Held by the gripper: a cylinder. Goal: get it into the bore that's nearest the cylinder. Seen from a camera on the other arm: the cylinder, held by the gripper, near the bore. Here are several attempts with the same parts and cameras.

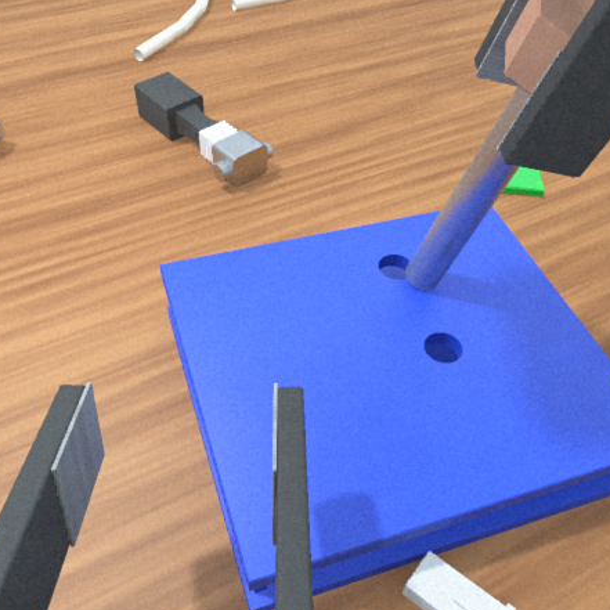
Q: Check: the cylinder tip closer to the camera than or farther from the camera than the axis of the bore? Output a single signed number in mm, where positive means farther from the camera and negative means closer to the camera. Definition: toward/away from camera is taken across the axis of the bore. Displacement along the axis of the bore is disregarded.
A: -3.1
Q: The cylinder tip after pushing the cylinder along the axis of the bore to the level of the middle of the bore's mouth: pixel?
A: (420, 279)

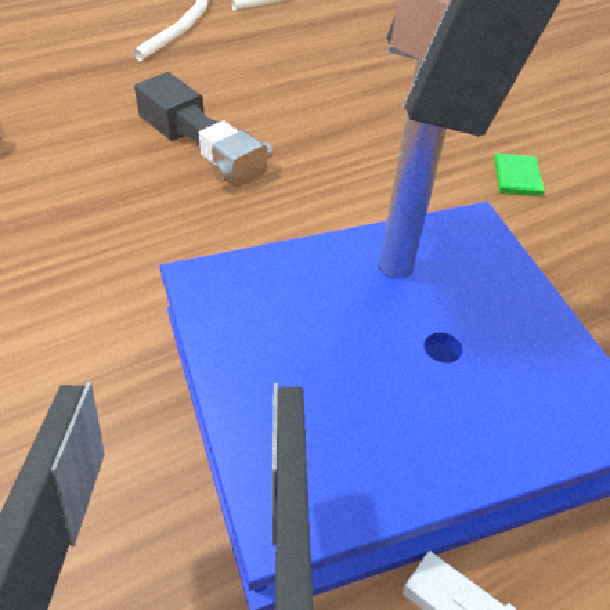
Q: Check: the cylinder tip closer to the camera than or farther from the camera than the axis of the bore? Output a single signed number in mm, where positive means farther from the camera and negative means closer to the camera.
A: +0.1
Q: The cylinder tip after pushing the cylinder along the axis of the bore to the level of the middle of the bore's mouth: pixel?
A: (396, 266)

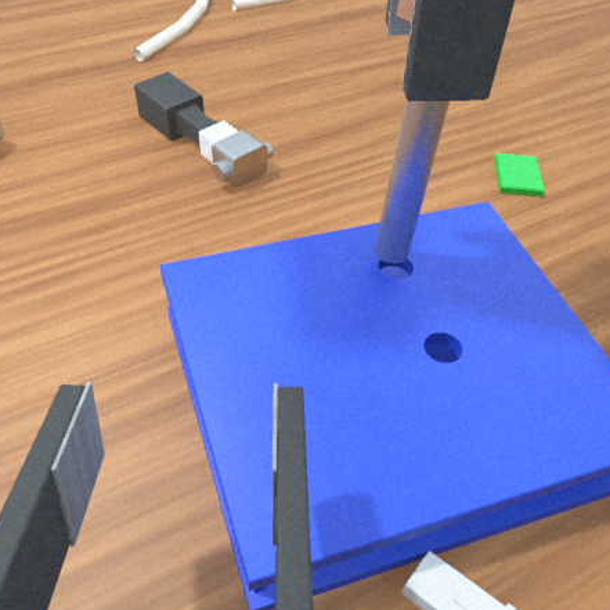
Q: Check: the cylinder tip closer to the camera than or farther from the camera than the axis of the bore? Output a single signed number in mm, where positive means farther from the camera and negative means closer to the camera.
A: +1.9
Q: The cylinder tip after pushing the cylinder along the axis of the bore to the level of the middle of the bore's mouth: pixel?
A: (389, 261)
